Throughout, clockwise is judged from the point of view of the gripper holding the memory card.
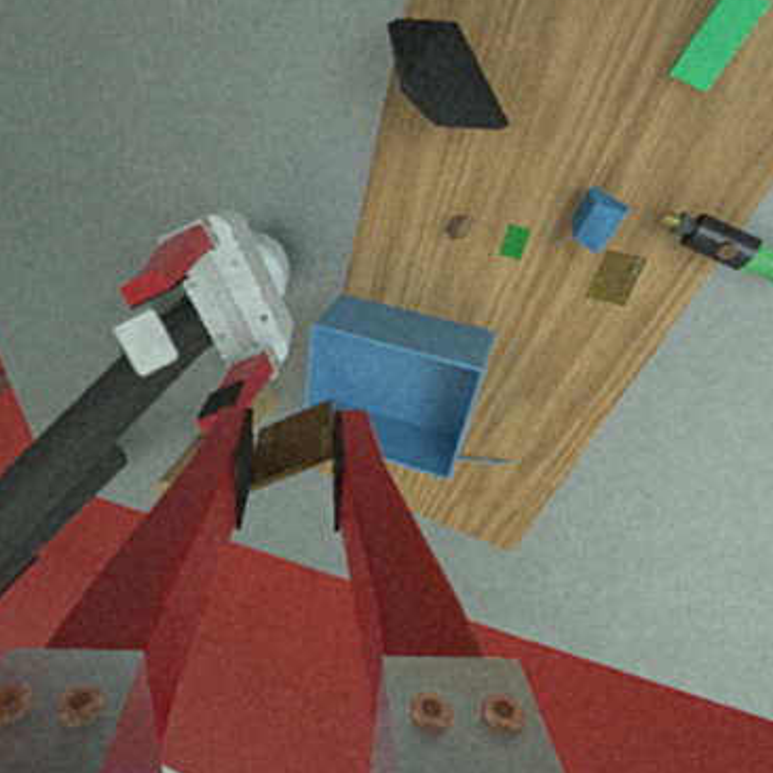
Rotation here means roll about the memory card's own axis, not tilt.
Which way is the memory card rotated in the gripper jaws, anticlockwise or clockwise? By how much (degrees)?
27 deg anticlockwise
